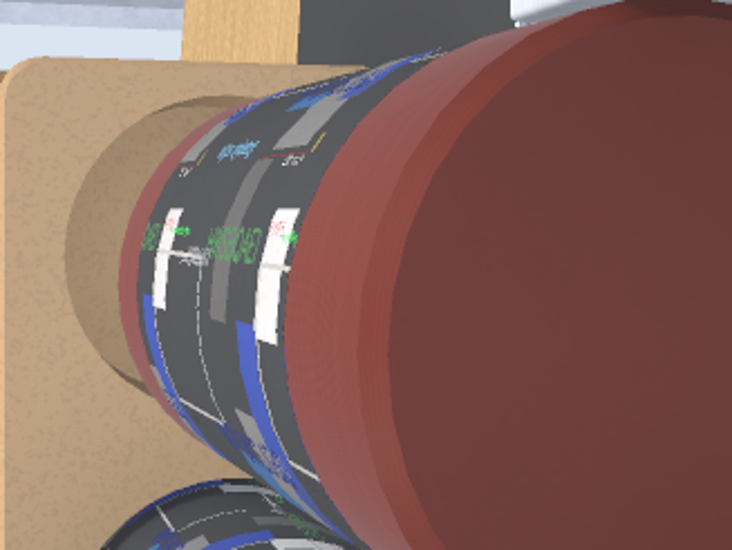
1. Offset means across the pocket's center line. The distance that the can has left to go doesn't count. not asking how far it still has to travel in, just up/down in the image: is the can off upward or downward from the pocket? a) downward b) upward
a

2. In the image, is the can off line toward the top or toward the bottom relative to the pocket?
Toward the bottom

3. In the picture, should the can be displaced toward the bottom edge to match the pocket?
No

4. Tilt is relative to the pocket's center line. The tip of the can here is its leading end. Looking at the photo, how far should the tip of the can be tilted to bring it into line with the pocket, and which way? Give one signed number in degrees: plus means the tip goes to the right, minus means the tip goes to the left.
4°

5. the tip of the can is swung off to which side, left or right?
left
